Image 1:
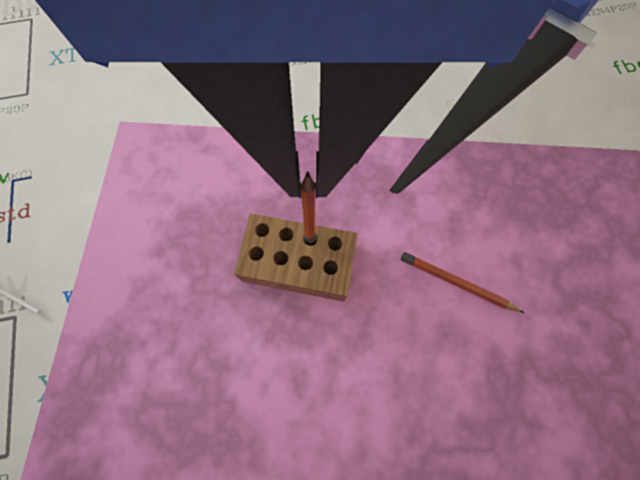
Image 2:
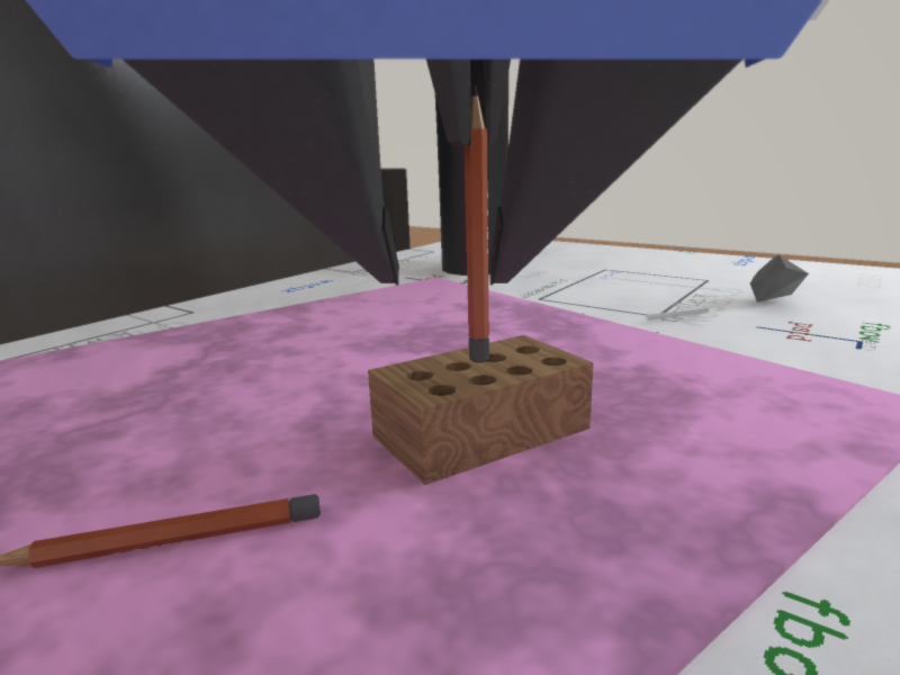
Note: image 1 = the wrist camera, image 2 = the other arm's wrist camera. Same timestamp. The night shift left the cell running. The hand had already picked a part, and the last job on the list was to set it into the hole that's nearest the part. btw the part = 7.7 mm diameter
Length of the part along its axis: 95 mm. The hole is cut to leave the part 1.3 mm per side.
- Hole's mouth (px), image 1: [310, 239]
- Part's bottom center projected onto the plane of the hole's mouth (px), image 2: [479, 378]
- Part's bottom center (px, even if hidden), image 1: [310, 237]
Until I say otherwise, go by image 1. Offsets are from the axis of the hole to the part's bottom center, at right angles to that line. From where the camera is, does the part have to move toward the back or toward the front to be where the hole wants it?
back
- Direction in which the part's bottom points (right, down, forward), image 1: [0.00, 0.31, 0.95]
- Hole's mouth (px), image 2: [481, 379]
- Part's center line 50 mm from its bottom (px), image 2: [476, 226]
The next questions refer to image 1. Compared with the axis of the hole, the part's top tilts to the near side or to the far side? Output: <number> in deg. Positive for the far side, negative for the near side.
0
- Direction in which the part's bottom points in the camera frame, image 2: [0.03, 0.95, 0.32]
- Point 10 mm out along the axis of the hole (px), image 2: [481, 354]
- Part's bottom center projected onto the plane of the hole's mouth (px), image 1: [310, 240]
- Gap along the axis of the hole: 7.4 mm
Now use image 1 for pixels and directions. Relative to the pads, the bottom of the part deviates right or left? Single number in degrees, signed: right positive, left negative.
0
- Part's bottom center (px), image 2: [479, 360]
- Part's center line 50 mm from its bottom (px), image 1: [309, 210]
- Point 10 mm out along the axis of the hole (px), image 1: [310, 234]
